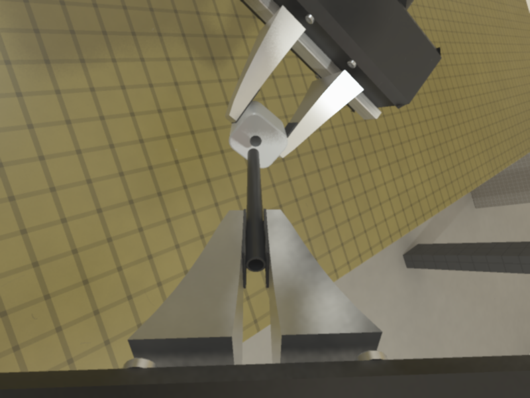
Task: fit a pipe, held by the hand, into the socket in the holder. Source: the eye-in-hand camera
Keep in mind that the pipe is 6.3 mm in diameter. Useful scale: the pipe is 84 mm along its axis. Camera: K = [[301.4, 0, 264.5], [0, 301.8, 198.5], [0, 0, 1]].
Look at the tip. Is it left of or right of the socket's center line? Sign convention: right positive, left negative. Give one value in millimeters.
-1.4
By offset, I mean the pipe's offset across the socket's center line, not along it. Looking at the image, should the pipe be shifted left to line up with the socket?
No
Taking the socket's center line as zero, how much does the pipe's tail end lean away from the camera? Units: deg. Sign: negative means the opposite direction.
1
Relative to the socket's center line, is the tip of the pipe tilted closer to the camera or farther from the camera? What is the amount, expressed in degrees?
closer, 1°
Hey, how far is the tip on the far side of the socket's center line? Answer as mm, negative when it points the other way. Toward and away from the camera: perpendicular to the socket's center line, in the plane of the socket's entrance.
3.2
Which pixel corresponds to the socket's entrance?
(255, 141)
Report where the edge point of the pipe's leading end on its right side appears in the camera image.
(259, 153)
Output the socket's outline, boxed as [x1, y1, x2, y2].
[249, 135, 261, 146]
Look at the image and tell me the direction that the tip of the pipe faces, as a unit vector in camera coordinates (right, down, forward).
[-0.04, -0.53, 0.85]
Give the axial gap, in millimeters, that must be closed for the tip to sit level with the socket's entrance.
10.3 mm
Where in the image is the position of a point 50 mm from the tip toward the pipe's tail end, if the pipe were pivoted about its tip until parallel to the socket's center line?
(253, 202)
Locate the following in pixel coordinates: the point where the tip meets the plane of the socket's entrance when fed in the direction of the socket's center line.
(253, 146)
